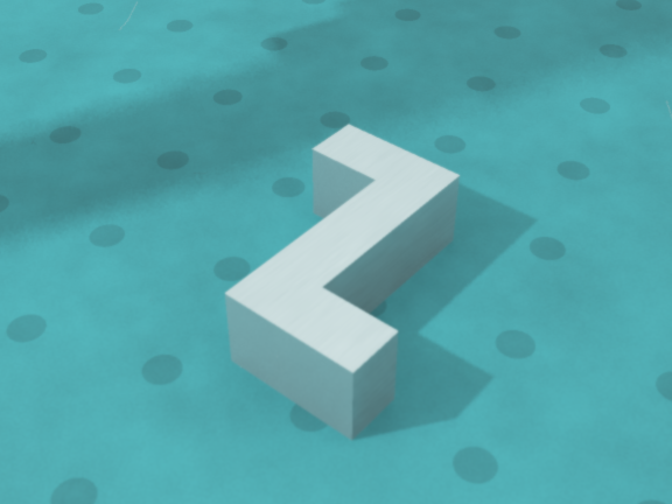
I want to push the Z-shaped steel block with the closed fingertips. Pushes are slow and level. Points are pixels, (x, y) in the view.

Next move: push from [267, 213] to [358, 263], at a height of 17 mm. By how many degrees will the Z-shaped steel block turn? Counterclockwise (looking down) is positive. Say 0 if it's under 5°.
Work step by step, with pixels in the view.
In the view, it goes mostly right.
The center of mass is at [350, 264]. Projected to the push's height, it's at [350, 257].
The push's line passes through the center of mass.
Pushing right, through the center of mass, slides it with almost no turn.
Answer: 0
